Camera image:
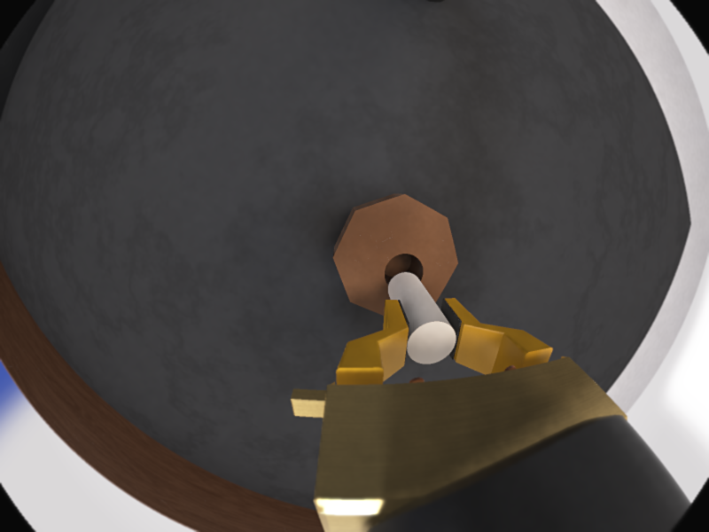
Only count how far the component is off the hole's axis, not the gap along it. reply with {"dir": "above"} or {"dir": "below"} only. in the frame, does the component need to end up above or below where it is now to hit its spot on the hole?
{"dir": "above"}
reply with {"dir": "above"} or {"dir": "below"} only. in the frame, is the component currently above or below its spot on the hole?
{"dir": "below"}
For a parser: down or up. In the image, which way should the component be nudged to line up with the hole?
up
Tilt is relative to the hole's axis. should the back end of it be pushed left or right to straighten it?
right
